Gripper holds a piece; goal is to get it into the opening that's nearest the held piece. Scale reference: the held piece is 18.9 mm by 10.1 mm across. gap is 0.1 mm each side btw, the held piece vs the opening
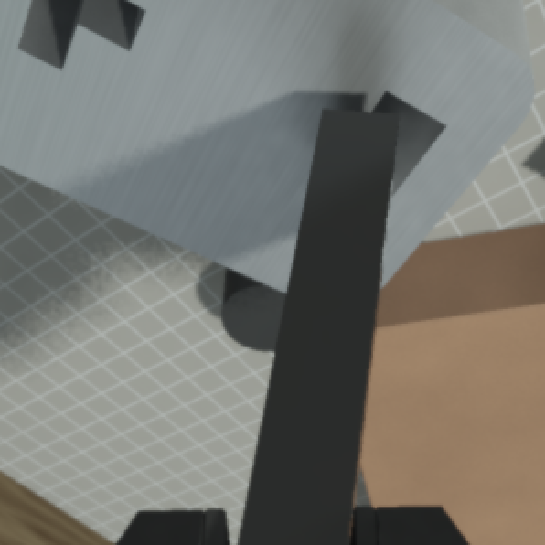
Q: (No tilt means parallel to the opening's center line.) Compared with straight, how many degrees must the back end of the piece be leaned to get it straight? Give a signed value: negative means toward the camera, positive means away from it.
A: +3°

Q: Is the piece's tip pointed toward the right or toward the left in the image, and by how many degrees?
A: Toward the right, 5°

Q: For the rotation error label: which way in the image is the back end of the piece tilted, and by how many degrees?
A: Left, 5°

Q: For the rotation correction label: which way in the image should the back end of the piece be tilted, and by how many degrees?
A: Right, 5°

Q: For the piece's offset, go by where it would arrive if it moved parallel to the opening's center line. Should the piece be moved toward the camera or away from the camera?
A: away from the camera

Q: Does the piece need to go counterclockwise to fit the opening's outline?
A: No

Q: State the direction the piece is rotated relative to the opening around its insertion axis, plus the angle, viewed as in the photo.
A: counterclockwise, 29°

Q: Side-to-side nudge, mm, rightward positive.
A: 3.1 mm
